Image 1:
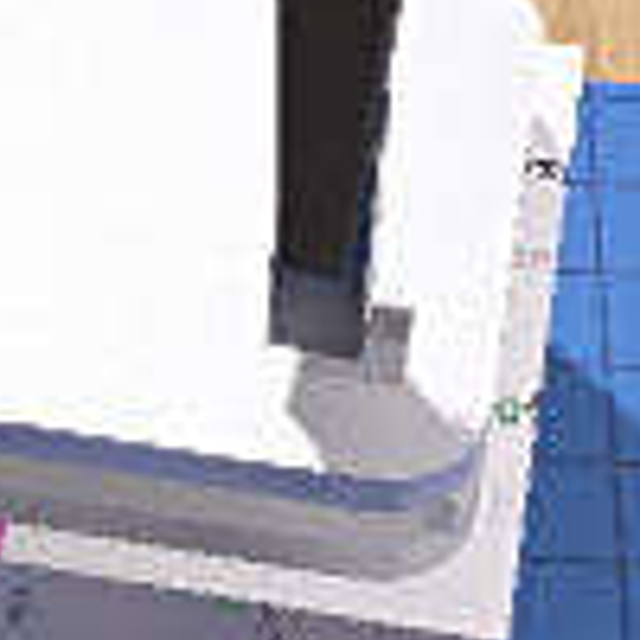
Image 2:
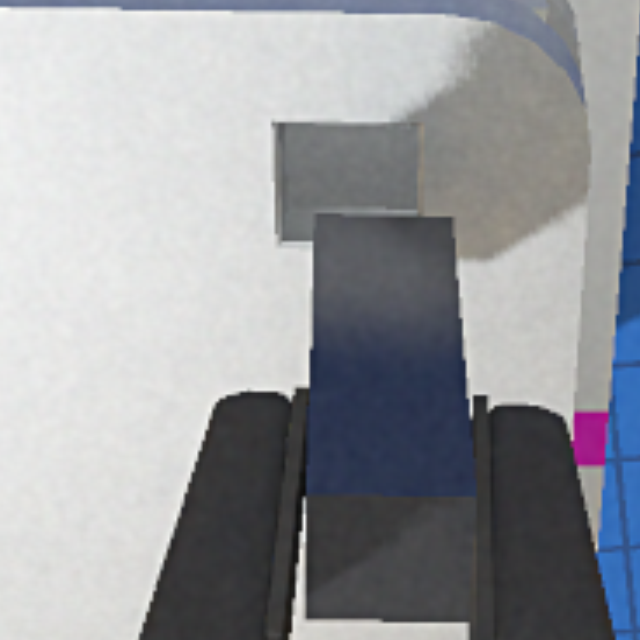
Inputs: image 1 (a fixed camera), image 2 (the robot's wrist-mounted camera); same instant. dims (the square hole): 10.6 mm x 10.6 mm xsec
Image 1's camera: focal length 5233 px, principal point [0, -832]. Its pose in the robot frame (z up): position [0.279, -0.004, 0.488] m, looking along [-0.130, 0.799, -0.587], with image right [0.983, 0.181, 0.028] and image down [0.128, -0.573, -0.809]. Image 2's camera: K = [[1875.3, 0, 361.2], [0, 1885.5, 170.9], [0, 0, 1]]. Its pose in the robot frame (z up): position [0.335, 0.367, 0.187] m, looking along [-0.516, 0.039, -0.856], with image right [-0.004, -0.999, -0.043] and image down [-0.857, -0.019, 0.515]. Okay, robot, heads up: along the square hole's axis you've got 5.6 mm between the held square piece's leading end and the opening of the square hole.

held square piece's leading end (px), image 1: [320, 315]
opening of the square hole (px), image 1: [357, 338]
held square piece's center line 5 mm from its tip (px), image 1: [323, 284]
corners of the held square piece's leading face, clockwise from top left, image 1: [280, 269], [376, 286], [360, 362], [263, 344]
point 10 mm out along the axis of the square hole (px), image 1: [364, 273]
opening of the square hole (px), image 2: [348, 187]
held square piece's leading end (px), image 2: [381, 272]
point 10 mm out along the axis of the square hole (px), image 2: [342, 260]
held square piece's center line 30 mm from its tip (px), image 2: [388, 550]
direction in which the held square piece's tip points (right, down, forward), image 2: [-0.01, -0.52, 0.85]
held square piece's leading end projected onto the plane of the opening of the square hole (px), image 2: [383, 232]
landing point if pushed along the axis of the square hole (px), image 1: [317, 351]
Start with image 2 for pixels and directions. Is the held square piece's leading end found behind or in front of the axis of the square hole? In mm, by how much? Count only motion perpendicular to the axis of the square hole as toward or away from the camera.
behind, 4 mm
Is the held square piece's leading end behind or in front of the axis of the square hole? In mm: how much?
behind, 4 mm
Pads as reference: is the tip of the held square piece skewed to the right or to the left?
left
